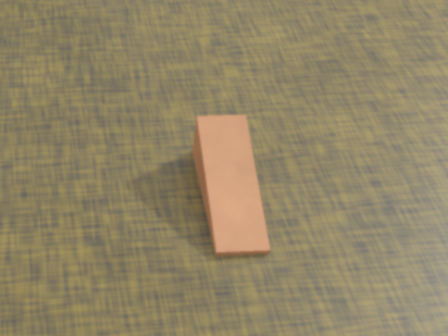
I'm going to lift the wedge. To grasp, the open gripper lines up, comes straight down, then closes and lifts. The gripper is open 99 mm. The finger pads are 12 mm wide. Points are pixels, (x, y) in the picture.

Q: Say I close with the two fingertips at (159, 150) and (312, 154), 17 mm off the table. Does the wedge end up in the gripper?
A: Yes
